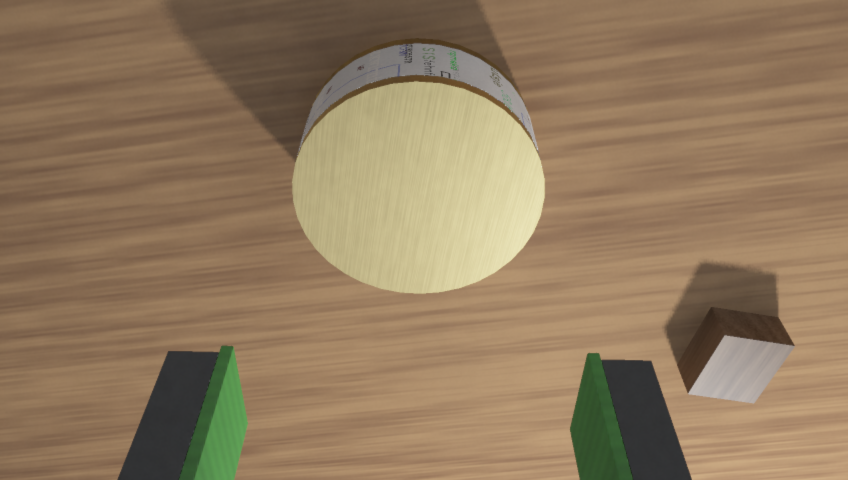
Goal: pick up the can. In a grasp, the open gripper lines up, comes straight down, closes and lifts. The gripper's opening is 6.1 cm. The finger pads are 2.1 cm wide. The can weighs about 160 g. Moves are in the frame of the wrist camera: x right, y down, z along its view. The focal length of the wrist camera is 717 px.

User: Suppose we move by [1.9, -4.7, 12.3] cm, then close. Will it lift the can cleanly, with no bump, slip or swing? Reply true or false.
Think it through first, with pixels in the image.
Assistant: Open fingertips: [383, 181] and [556, 185]
Their height above the table: 2.3 cm
Way in: a finger hits the can at [377, 224].
Answer: false

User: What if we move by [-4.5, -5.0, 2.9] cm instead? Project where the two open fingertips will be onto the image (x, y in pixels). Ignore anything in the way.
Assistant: [72, 132] and [348, 139]

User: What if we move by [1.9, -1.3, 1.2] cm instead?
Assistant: [352, 306] and [660, 312]

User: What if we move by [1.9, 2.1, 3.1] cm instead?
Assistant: [361, 452] and [632, 457]

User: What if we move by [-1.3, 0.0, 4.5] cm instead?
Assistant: [235, 348] and [485, 352]

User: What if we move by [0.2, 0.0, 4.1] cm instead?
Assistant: [293, 350] and [549, 355]

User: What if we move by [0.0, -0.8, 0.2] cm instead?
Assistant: [244, 341] and [575, 347]

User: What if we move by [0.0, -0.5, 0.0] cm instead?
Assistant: [241, 356] and [577, 362]
